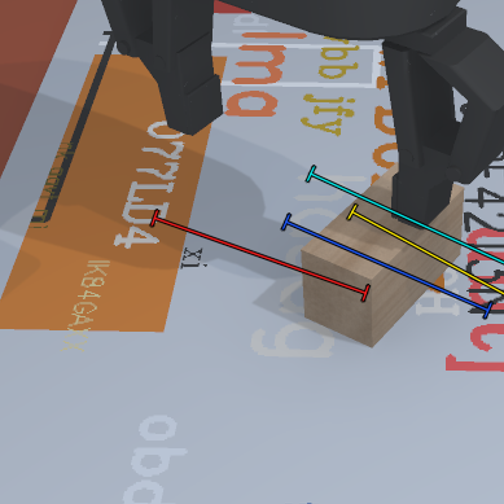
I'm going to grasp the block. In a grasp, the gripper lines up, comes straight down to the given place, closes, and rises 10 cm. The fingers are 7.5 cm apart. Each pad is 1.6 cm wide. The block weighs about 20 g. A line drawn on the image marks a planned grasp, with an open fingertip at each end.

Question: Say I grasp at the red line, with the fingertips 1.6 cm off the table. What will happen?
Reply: A finger hits the block on the way in.
